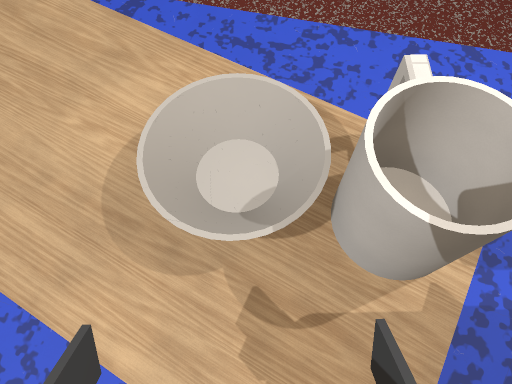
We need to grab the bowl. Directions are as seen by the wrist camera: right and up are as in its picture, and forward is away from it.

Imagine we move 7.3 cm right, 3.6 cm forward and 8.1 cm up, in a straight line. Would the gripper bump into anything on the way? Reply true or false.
true

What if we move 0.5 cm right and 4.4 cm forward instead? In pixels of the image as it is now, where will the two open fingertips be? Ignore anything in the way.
(148, 307) and (353, 303)

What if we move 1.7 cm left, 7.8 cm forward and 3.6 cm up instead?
(127, 225) and (297, 221)

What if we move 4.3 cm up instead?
(97, 224) and (372, 217)

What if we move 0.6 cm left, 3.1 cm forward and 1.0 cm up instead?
(114, 294) and (335, 289)
